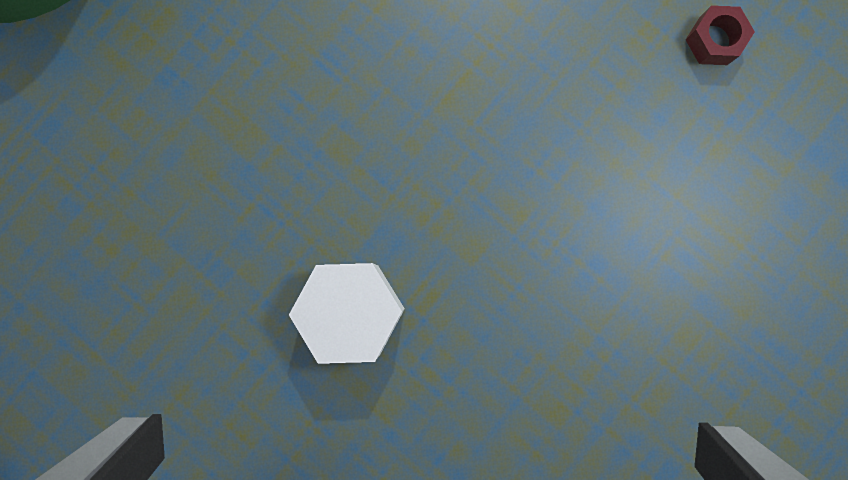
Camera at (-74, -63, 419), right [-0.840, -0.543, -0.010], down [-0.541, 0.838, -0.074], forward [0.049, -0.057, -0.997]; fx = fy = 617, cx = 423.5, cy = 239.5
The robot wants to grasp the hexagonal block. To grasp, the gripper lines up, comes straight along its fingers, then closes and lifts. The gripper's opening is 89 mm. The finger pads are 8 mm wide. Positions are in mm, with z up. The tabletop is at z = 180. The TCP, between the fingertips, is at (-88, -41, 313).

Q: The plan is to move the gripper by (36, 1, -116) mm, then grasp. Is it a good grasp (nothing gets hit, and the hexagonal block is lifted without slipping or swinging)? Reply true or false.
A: true

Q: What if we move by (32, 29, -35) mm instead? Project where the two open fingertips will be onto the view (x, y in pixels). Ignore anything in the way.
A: (39, 429) and (436, 435)

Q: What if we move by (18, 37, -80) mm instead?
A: (158, 443) and (459, 447)
